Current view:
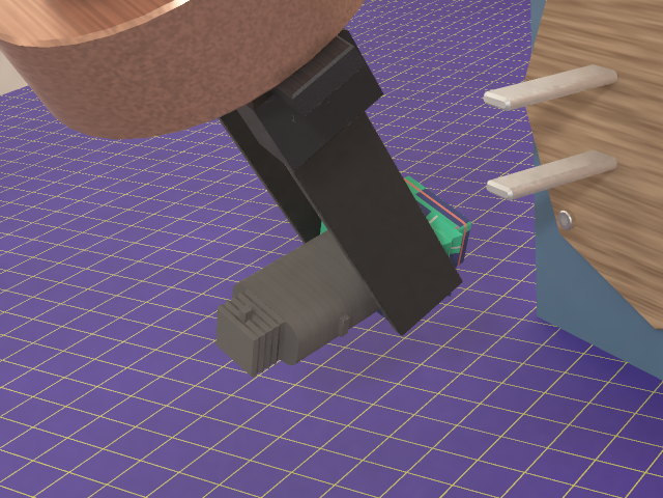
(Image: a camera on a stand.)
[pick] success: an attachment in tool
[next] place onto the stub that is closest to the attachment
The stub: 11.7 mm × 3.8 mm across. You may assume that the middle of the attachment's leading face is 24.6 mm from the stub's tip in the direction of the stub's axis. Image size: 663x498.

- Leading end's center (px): [435, 218]
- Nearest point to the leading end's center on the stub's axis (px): [424, 212]
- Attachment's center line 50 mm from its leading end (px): [297, 303]
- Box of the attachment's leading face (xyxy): [401, 173, 472, 263]
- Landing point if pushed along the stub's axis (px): [508, 196]
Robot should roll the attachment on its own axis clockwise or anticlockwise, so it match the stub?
anticlockwise
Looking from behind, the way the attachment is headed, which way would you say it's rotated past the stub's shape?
Clockwise.
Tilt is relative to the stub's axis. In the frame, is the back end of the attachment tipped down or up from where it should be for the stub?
down
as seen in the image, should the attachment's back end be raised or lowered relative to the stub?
it should be raised.
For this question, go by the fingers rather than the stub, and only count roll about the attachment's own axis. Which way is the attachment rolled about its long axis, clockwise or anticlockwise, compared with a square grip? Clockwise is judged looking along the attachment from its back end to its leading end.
Clockwise
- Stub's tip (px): [497, 191]
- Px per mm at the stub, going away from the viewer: 2.1
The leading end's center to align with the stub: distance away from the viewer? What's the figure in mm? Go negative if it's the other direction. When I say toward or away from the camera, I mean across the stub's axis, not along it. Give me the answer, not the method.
4.5
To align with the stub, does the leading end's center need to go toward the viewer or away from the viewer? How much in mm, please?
Away, 4.5 mm
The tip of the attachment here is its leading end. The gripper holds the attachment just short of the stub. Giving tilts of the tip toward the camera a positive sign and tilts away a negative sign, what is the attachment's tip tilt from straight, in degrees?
-6°
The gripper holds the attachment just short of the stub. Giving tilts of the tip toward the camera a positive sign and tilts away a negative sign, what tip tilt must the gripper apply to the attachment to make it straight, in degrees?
+6°
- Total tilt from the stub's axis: 13°
